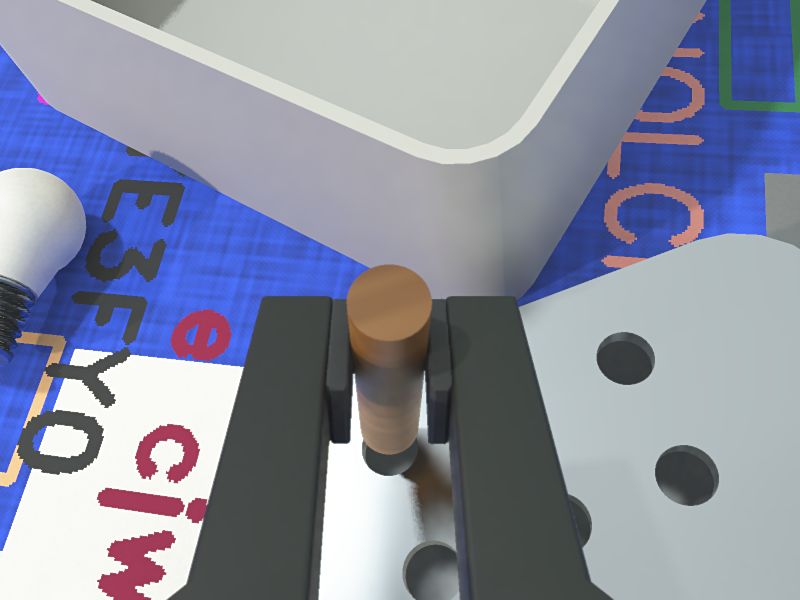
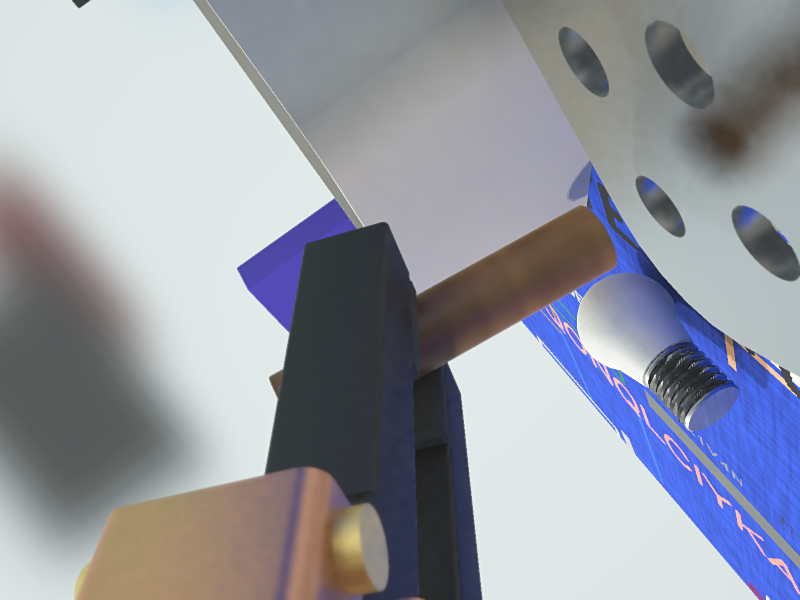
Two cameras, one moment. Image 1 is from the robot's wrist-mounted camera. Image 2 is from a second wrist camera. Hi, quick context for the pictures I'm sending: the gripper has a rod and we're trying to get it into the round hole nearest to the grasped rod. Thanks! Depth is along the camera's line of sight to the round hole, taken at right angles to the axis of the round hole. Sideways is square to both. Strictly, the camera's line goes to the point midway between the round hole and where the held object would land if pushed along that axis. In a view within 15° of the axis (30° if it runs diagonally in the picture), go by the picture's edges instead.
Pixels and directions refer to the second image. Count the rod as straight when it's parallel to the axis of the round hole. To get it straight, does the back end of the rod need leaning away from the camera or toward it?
Away from the camera
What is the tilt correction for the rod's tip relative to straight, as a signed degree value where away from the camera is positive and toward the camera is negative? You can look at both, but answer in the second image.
-6°
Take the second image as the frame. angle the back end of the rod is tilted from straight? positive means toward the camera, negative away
+6°
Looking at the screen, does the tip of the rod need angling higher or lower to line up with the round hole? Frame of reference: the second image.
Higher
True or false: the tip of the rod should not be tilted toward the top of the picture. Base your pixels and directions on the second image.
False
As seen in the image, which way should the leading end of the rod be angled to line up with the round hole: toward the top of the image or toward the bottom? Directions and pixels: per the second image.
top
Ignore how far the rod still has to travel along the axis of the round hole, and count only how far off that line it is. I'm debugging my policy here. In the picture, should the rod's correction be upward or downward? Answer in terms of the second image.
Downward
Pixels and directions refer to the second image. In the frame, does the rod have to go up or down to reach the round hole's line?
It has to go down in the frame.
